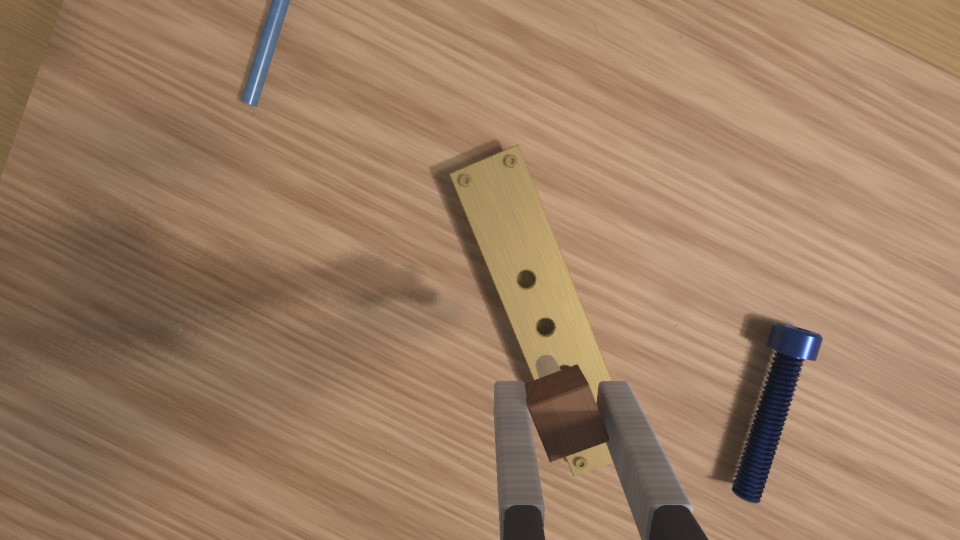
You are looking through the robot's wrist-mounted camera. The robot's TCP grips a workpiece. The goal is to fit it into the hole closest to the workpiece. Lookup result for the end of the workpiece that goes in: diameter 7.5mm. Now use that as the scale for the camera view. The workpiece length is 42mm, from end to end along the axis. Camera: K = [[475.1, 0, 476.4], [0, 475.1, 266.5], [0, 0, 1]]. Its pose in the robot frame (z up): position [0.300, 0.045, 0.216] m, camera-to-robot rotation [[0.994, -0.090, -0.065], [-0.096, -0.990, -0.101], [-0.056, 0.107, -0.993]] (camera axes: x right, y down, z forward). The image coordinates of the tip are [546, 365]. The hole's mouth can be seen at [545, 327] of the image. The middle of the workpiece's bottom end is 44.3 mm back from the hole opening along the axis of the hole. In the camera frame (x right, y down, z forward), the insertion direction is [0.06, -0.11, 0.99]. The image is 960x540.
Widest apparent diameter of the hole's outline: 18 px
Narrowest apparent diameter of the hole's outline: 17 px
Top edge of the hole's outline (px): [545, 318]
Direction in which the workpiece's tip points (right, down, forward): [0.01, -0.15, 0.99]
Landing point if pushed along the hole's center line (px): [537, 333]
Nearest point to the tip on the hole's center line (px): [556, 357]

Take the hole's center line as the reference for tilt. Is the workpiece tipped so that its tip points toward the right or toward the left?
Its tip points toward the left.

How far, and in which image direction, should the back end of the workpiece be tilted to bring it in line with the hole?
3° to the left

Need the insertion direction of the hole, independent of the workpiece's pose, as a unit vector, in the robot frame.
[0.00, 0.00, -1.00]

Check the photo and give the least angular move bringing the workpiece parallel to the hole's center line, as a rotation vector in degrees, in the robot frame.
[-3, -3, 0]

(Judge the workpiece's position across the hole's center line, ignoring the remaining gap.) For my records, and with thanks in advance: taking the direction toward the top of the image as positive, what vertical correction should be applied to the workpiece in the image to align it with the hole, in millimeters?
+3 mm

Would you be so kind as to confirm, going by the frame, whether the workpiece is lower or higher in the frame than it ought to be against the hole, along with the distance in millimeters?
Lower, 3 mm

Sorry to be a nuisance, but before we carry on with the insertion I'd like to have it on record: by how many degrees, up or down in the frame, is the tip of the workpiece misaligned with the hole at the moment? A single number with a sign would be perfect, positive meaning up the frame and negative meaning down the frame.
+3°

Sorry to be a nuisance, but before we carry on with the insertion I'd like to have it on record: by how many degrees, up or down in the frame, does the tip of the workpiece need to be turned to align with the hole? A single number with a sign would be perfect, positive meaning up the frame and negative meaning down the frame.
-3°

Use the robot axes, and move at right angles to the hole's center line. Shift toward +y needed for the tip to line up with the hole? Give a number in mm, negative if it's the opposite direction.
2

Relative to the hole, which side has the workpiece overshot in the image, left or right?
Left

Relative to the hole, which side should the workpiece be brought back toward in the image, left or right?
Right

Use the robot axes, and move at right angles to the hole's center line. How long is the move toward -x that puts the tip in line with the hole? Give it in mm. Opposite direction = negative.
-4
